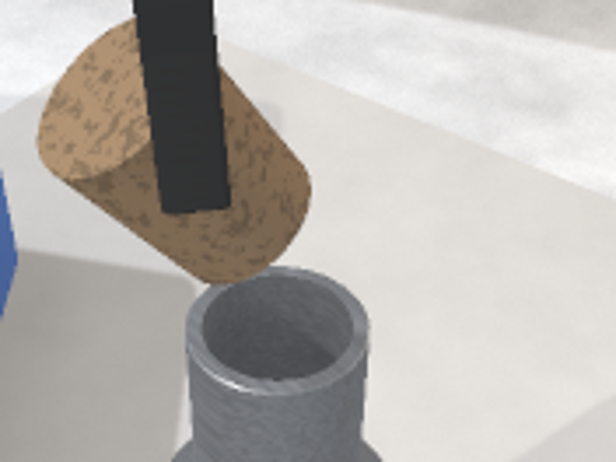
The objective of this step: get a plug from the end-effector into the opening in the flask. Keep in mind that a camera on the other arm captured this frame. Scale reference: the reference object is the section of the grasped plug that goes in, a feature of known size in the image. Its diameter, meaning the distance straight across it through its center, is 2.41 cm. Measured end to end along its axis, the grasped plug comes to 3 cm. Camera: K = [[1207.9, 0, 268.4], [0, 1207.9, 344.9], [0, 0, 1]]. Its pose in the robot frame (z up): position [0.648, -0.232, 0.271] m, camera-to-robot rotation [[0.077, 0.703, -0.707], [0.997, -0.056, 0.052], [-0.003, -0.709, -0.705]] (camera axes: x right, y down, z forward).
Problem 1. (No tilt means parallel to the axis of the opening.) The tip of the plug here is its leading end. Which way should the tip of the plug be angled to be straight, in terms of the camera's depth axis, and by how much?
Toward the camera, 12°
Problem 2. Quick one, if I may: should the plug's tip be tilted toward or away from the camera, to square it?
Toward
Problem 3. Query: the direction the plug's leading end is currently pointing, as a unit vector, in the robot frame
[-0.15, 0.55, -0.82]
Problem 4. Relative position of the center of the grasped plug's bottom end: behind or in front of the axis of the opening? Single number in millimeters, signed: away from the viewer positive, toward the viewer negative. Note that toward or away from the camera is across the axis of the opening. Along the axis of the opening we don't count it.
-2.7
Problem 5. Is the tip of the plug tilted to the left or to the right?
The tip is tilted to the right.
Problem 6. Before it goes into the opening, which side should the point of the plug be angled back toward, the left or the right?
It should be angled back toward the left.
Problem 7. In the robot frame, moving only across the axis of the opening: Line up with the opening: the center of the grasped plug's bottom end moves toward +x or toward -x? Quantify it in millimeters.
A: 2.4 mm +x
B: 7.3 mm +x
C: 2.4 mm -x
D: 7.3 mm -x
C
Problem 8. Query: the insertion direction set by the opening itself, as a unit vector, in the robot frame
[0.00, 0.00, -1.00]
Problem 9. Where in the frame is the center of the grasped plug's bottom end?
(244, 216)
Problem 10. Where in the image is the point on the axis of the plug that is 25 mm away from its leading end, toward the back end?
(136, 115)
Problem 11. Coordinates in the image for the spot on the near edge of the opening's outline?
(278, 380)
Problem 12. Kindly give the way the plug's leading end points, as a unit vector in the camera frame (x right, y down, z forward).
[0.54, 0.45, 0.71]
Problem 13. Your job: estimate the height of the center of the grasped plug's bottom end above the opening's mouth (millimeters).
24.5 mm
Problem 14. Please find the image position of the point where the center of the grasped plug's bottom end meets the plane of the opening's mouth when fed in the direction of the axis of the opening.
(246, 337)
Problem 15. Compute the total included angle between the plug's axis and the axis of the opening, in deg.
35 deg
